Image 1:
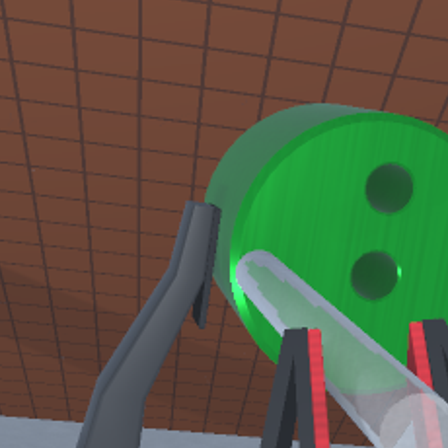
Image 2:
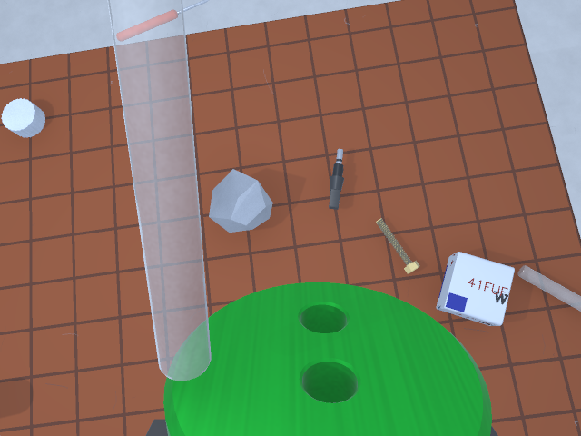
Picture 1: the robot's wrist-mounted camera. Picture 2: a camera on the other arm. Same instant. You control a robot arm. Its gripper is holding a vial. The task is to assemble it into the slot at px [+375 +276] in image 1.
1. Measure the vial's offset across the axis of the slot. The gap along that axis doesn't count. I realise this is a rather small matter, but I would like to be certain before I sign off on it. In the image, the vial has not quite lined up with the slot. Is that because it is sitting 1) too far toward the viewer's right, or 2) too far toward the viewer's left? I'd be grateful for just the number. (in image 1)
2

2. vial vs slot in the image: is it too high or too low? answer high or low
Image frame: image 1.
high

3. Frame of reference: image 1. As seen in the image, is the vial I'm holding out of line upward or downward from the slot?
upward

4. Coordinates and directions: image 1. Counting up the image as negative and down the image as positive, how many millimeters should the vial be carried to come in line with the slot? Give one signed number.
+3.4 mm
